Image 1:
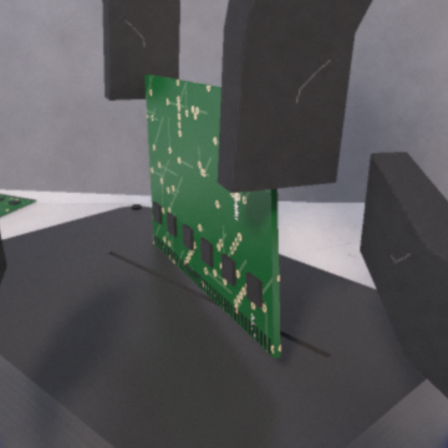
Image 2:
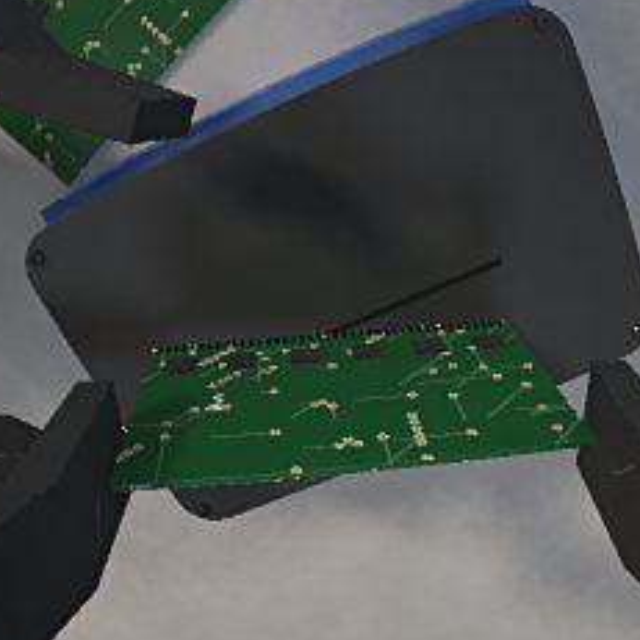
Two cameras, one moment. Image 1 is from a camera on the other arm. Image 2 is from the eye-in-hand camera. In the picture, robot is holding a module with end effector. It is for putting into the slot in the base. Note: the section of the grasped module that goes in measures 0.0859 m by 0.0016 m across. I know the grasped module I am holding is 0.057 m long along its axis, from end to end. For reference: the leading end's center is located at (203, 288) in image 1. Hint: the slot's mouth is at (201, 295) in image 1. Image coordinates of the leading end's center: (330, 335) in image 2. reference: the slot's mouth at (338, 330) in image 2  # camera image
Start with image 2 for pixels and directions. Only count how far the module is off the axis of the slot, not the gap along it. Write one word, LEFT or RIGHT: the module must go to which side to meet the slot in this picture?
RIGHT
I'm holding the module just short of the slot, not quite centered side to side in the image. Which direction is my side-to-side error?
Leftward.
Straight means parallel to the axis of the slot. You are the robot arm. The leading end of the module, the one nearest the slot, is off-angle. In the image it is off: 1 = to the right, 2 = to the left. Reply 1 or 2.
2
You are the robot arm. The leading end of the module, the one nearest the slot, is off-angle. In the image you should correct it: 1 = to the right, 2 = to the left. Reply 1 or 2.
1
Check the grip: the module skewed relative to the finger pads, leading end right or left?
left
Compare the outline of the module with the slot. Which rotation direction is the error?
Clockwise
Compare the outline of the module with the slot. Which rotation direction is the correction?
Counterclockwise
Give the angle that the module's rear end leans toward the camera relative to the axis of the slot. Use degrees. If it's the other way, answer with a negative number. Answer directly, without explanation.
1
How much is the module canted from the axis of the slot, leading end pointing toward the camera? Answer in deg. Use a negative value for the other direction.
-1
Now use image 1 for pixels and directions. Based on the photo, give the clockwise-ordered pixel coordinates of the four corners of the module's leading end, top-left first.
(155, 246), (160, 245), (276, 353), (269, 355)
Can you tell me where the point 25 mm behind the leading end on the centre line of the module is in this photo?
(200, 201)
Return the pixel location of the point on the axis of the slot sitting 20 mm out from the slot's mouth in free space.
(202, 228)
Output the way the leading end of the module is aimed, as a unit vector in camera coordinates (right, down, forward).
[0.04, 0.98, 0.18]
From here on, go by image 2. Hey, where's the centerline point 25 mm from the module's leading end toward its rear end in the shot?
(341, 383)
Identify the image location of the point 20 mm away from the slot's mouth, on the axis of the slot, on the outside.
(341, 369)
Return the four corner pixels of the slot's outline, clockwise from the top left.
(190, 392), (494, 260), (496, 267), (194, 398)
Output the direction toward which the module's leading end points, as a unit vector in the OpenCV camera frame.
[-0.16, -0.43, 0.89]
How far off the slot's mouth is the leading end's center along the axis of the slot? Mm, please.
3.1 mm
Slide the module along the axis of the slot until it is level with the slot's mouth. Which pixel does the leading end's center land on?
(330, 330)
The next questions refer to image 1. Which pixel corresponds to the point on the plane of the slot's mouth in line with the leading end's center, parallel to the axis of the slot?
(203, 298)
